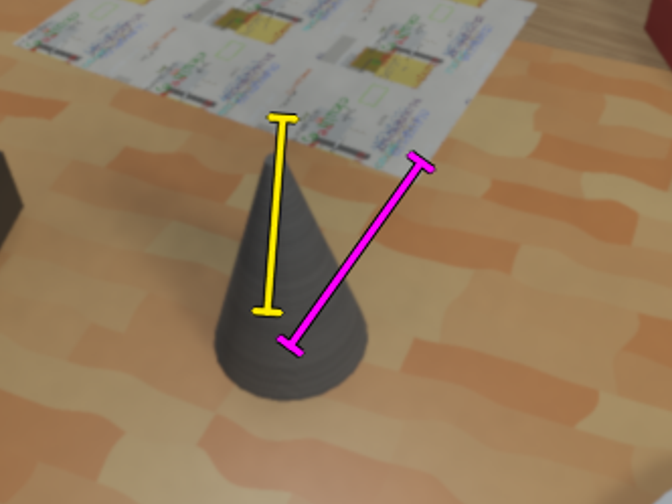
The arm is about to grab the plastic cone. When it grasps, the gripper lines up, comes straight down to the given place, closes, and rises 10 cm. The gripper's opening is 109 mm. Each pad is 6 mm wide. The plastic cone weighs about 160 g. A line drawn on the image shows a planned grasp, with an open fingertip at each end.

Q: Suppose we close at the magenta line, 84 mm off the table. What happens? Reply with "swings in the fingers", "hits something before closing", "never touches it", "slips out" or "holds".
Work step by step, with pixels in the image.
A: Open fingertips: (290, 345) and (421, 162)
Way in: clear.
Between the pads: nothing. They close 24 mm to the side of it.
Answer: never touches it
